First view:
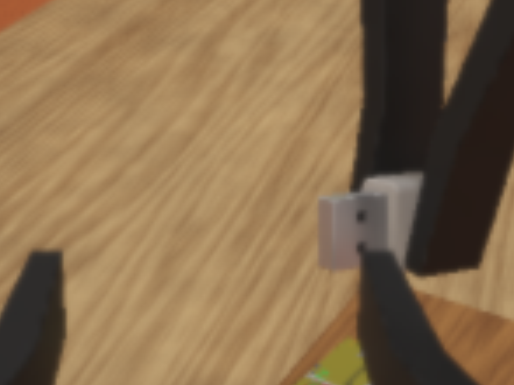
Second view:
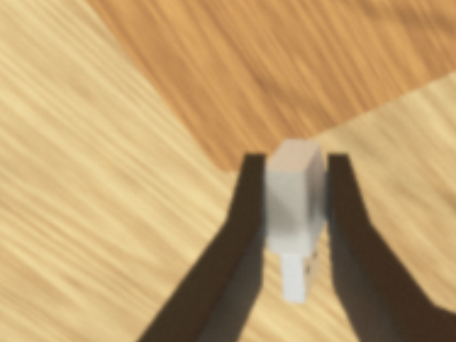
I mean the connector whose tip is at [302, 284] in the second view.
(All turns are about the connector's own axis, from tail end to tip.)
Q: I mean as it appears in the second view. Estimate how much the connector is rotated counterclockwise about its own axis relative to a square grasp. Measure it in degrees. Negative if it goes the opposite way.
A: -17
